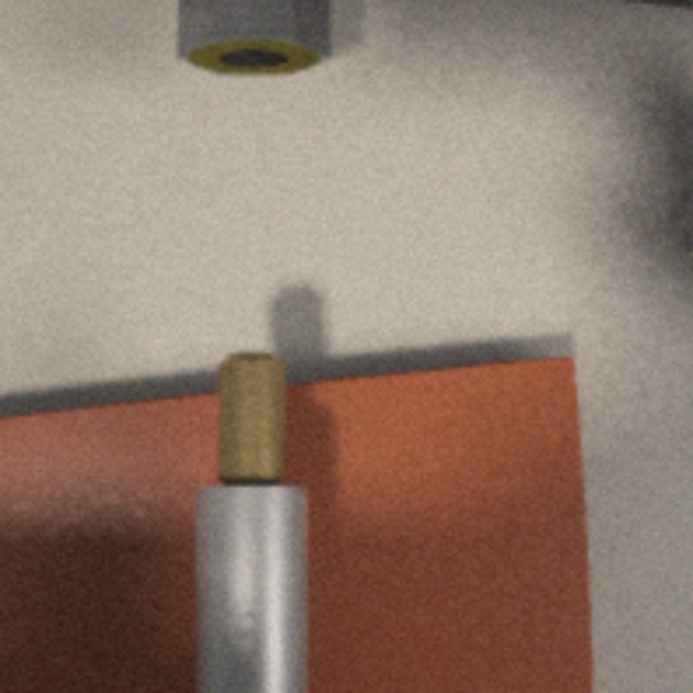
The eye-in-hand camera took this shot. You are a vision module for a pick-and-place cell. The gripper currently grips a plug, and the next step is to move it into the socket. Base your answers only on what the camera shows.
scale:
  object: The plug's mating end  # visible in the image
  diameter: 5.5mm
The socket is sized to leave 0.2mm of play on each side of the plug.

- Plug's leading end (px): x=251, y=355
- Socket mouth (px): x=253, y=58
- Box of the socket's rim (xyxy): [218, 49, 288, 67]
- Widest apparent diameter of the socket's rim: 70 px
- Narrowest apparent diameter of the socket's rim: 18 px
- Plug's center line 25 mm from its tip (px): x=251, y=659
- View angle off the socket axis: 74.4 degrees
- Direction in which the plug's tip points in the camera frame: [0.00, -1.00, 0.07]
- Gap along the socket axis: 25.2 mm
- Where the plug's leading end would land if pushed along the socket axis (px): x=253, y=58
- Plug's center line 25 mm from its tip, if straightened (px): x=249, y=648
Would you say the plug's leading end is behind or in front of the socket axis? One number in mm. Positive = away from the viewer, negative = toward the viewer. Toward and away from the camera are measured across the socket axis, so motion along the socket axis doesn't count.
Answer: 0.0
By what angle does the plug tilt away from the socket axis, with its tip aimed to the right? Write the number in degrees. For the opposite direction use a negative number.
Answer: -0.5
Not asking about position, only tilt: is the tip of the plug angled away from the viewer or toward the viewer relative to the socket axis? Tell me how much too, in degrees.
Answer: Away, 10.1 degrees
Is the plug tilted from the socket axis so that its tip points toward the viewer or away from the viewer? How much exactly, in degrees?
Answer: Away, 10.1 degrees
